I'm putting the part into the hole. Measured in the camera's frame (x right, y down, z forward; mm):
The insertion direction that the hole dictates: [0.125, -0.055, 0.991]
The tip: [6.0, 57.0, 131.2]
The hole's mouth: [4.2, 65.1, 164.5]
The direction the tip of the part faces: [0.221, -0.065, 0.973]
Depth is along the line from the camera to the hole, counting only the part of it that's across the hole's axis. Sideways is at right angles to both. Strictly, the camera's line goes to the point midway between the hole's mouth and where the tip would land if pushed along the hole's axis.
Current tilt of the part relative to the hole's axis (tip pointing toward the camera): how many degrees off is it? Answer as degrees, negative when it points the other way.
2

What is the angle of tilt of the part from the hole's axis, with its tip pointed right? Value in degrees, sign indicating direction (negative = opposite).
5

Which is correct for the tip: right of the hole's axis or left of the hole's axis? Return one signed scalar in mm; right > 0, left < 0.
3.9

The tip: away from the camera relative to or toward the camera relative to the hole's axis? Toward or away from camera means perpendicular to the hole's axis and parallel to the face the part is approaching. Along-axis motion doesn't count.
Toward
